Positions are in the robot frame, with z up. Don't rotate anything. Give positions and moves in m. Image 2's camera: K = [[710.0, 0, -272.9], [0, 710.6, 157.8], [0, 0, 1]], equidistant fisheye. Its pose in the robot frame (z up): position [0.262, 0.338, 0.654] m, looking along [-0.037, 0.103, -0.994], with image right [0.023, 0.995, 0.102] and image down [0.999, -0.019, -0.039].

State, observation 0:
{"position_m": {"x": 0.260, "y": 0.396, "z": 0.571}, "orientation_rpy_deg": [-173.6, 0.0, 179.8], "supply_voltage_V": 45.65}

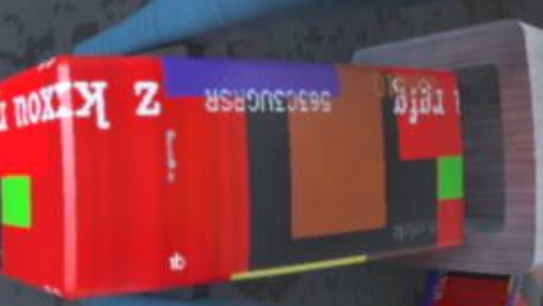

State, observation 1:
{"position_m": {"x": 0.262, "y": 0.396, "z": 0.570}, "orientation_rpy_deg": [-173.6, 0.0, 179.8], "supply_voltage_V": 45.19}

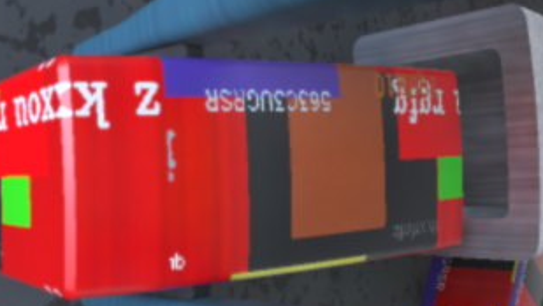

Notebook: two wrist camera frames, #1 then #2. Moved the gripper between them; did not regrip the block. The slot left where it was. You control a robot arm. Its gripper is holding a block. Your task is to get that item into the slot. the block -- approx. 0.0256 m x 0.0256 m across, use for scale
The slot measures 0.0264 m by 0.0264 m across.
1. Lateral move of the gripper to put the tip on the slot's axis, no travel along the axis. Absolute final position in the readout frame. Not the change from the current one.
{"x": 0.259, "y": 0.396, "z": 0.573}
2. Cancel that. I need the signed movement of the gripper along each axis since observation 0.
{"x": 0.002, "y": 0.000, "z": -0.001}
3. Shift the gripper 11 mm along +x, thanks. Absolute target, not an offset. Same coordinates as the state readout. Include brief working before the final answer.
Now at {"x": 0.262, "y": 0.396, "z": 0.570}
Move by {"x": 0.011, "y": 0.000, "z": 0.000}
x: 0.262 + 0.011 = 0.273
y: 0.396 + 0.000 = 0.396
z: 0.570 + 0.000 = 0.570
Answer: {"x": 0.273, "y": 0.396, "z": 0.570}
